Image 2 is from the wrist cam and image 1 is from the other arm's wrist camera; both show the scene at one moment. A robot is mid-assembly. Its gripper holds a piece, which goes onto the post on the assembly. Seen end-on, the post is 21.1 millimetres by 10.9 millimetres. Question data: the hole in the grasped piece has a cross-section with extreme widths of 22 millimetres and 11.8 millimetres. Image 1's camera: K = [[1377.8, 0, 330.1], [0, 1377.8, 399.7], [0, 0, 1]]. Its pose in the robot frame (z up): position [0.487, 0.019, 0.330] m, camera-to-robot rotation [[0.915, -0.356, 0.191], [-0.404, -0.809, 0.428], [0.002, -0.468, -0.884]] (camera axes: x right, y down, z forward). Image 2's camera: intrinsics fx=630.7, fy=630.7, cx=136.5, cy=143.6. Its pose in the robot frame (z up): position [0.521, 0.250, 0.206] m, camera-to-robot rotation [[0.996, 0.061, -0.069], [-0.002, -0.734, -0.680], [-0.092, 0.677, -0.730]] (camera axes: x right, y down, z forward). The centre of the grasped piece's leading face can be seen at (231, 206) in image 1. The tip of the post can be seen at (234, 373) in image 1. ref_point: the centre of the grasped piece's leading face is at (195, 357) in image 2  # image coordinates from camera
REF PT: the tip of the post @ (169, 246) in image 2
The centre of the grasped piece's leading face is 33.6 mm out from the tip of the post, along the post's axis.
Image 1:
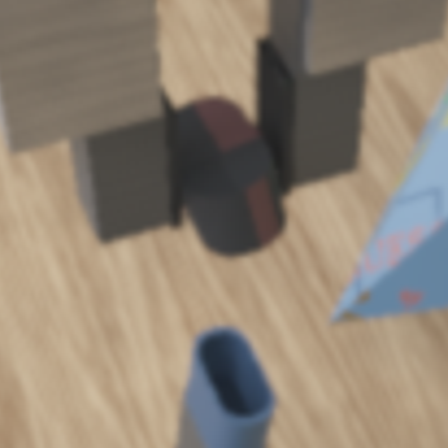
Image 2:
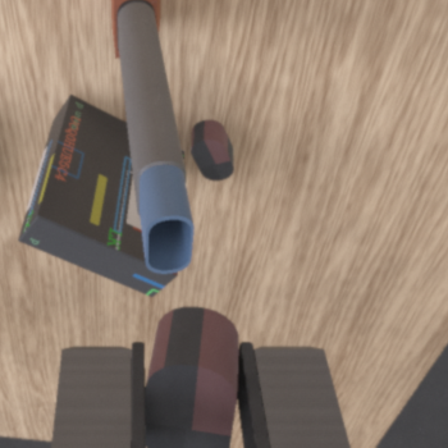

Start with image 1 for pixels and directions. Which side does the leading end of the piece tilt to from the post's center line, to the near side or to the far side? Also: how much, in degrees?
5° to the near side
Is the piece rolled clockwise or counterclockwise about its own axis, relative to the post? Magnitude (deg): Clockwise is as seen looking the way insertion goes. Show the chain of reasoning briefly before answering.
Across its leading end, its midline runs from (190, 224) to (272, 189)
Matched to the post, that would run from (190, 224) to (271, 189)
So it's rolled about 1° clockwise
Answer: 1° clockwise
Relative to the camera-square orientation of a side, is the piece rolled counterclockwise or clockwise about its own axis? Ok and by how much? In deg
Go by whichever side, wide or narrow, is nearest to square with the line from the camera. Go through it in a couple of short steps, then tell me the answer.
Across its leading end, its midline runs from (190, 224) to (272, 189)
Square to the camera, that would run from (188, 219) to (274, 194)
So it's rolled about 9° counterclockwise
Answer: 9° counterclockwise
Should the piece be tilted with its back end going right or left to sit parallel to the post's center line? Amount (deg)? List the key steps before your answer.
Leading end at (231, 206)
10 mm back along its center line: (217, 160)
If it were straight, that would be at (238, 165)
The difference has a component of 21.6 px left
At about 6.47 px/mm, that's 21.6 / 6.47 = 3.3 mm
Its back end leans asin(3.3 / 10) = 19° that way, so its leading end points right
Answer: 19° right
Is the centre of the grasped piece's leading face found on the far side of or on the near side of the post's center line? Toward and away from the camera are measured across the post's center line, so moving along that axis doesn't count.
far side
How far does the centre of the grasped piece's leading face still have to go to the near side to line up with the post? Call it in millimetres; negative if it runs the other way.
9.5
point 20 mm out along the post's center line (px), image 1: (246, 308)
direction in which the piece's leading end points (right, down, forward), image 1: [0.17, 0.62, 0.77]
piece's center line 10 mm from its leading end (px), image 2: (189, 404)
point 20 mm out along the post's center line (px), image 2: (181, 323)
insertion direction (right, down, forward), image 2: [-0.09, -0.68, 0.73]
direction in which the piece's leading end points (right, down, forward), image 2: [0.17, -0.47, 0.86]
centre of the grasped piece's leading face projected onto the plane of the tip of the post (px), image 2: (171, 214)
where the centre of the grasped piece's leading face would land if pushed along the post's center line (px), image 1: (212, 325)
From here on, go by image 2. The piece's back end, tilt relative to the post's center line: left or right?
left
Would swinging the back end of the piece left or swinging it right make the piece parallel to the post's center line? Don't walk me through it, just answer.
right
